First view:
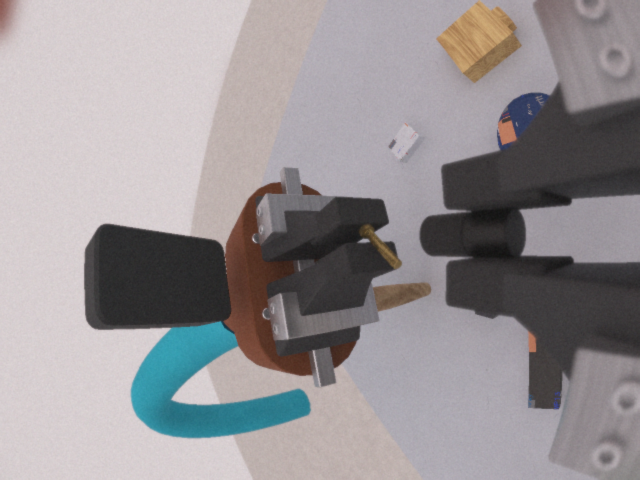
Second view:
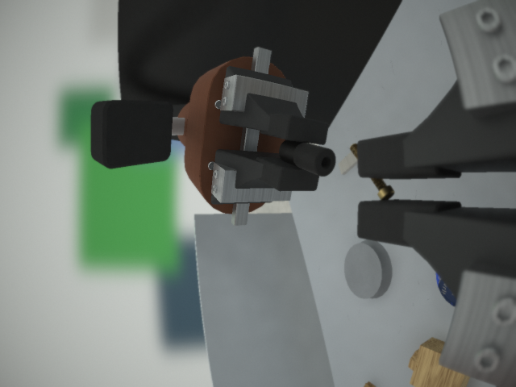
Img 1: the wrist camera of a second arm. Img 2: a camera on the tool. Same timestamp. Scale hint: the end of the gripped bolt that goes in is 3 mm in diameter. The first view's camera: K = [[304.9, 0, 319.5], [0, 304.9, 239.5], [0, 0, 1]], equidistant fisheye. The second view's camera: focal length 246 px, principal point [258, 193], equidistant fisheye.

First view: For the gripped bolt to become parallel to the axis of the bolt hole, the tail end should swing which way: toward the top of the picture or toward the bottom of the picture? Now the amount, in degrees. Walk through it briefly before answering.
Tip at [398, 265]
10 mm back along its center line: [380, 245]
If it were straight, that would be at [376, 263]
The difference has a component of 18.1 px toward the top of the picture
At about 3.27 px/mm, that's 18.1 / 3.27 = 5.5 mm
Its tail end leans asin(5.5 / 10) = 33° that way, so its tip points toward the bottom of the picture
Answer: 33° down
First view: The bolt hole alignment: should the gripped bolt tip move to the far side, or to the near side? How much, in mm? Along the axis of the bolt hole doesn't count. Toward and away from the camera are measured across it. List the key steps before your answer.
The first view: tip at [398, 265], bolt hole at [432, 235]
The second view: tip at [353, 146], bolt hole at [326, 162]
Let g be the gap along the axis, d the offset away from the first view's camera, and s the offset downward in the first view
s ≈ 8.1 mm
In the first view it looks 9.9 mm out along the axis: 0.74 g - 0.67 d + 0.05 s = 9.9
In the second view it looks 6.6 mm out along the axis: 0.7 g + 0.69 d - 0.17 s = 6.6
Solving: g = 12.1 mm, d = -0.8 mm
Answer: 0.8 mm to the far side
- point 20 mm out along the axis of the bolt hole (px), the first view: [383, 237]
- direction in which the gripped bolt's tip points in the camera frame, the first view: [0.38, 0.54, -0.75]
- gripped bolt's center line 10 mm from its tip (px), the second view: [370, 170]
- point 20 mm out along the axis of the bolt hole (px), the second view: [370, 178]
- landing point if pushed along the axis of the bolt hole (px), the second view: [327, 140]
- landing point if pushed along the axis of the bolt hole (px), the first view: [429, 267]
